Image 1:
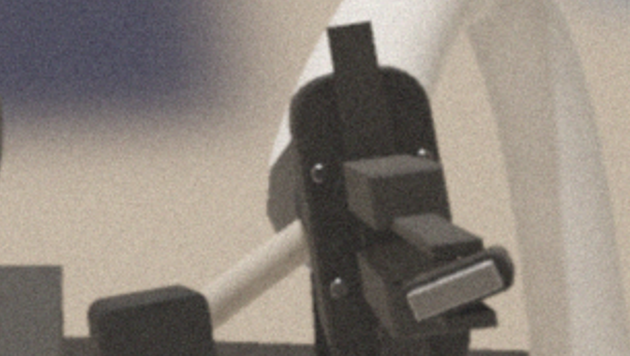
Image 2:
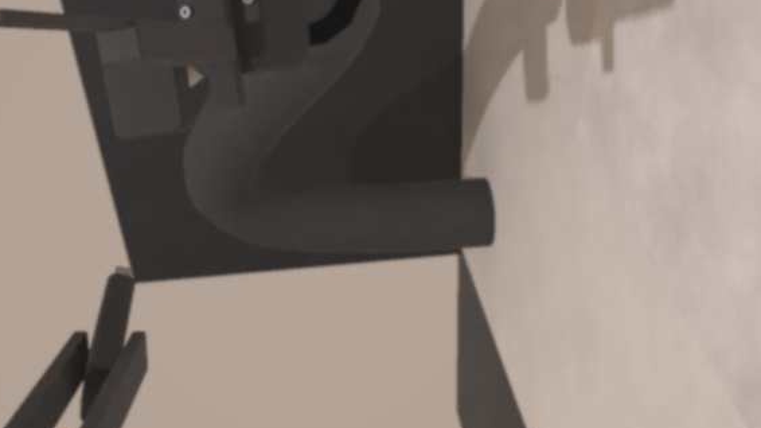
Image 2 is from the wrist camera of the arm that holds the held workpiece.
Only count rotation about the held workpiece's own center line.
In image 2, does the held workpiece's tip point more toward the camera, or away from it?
away
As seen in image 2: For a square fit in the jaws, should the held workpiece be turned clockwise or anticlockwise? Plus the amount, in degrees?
16 degrees anticlockwise
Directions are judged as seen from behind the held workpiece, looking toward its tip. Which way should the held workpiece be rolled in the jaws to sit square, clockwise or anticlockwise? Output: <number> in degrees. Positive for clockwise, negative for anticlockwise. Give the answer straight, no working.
-16
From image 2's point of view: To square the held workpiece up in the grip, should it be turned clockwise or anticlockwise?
anticlockwise
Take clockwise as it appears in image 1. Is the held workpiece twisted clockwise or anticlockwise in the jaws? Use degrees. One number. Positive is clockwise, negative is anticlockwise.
-16
